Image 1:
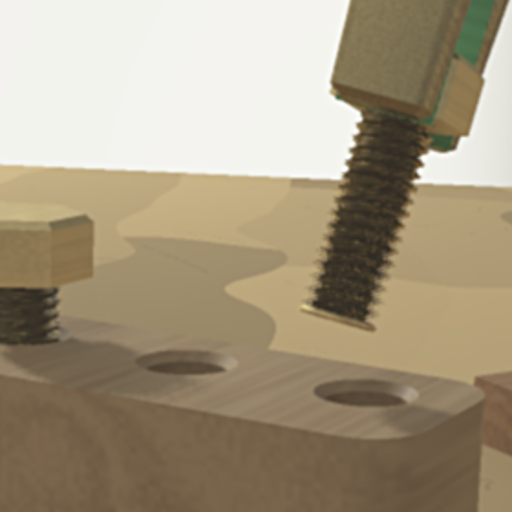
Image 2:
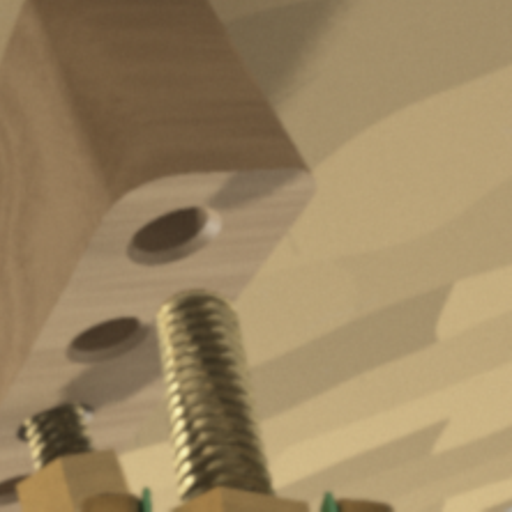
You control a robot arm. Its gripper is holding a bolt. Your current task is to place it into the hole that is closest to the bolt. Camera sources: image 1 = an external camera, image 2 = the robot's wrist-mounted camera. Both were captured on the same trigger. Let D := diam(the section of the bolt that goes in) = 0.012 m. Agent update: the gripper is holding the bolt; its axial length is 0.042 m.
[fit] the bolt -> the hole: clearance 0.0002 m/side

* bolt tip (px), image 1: (336, 321)
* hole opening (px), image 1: (366, 392)
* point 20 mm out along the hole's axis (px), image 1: (372, 258)
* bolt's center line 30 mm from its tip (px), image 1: (395, 125)
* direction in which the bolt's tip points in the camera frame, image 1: [-0.28, 0.96, -0.10]
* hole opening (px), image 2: (174, 237)
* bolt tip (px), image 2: (196, 313)
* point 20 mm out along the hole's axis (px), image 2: (229, 362)
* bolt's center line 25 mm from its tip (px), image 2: (224, 481)
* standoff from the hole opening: 10.2 mm
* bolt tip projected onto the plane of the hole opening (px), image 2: (170, 253)
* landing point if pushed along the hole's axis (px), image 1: (333, 389)
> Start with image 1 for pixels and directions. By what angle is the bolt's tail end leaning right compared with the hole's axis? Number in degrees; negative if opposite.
14.0
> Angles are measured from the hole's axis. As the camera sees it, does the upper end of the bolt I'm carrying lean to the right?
Yes
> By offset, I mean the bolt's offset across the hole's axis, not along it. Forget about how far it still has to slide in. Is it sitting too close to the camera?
No
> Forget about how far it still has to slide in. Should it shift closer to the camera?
Yes
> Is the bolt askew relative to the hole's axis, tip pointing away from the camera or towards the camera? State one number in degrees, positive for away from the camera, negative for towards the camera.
-14.2
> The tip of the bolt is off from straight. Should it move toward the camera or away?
away
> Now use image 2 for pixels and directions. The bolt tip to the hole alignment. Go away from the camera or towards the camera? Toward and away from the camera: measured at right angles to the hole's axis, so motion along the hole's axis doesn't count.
towards
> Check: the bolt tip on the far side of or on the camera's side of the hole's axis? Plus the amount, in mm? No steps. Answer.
far side, 4.5 mm
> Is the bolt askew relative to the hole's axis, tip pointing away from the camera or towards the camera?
away
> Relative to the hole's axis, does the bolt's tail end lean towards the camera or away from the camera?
towards
